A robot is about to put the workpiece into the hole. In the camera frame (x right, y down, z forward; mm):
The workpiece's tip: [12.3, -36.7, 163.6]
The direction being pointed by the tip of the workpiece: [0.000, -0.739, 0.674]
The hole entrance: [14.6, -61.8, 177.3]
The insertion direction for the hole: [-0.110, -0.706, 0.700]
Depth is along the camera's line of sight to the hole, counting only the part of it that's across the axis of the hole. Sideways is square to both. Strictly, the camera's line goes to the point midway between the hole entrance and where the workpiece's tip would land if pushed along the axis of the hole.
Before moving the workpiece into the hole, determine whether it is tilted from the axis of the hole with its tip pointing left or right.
right
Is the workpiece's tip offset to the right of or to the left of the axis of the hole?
left
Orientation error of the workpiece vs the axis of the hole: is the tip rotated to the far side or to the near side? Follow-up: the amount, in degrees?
0°
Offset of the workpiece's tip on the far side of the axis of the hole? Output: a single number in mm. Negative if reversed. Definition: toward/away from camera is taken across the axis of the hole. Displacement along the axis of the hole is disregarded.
+5.8
